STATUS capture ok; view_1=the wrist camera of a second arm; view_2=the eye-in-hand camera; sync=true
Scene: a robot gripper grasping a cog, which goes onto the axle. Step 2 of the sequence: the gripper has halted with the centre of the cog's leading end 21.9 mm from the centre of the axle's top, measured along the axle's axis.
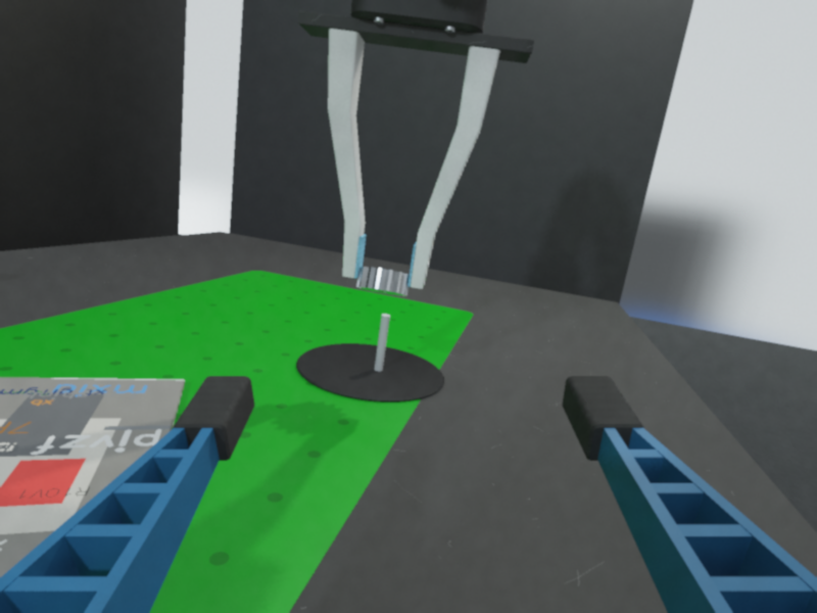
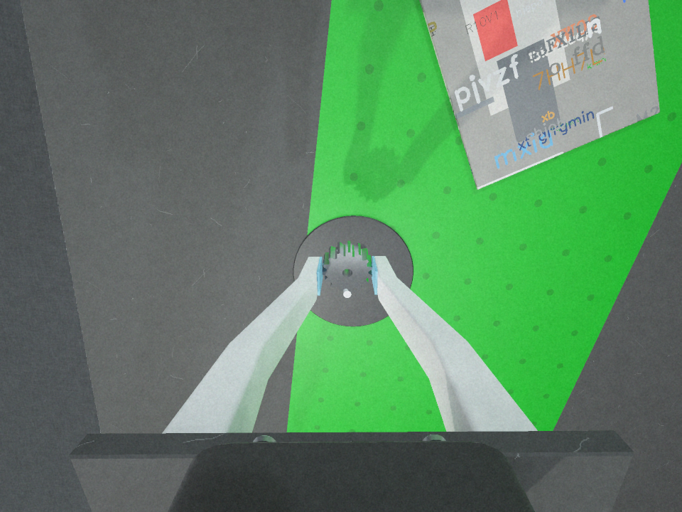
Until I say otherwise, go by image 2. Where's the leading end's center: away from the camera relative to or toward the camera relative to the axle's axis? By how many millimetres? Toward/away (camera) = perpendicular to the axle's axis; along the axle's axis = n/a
33.3 mm toward

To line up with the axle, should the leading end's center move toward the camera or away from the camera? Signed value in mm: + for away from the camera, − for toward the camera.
33.3

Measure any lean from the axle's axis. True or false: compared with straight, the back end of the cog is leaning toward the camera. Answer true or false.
false

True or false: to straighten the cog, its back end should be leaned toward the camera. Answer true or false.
true
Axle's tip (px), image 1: (385, 315)
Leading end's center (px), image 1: (381, 291)
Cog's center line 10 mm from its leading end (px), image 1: (384, 273)
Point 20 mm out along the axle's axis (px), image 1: (390, 284)
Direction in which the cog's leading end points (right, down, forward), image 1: [-0.17, 0.99, -0.05]
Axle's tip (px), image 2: (347, 294)
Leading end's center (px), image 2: (347, 260)
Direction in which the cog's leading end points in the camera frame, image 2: [0.00, -0.59, 0.80]
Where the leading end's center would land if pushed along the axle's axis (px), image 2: (347, 248)
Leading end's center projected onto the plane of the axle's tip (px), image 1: (376, 329)
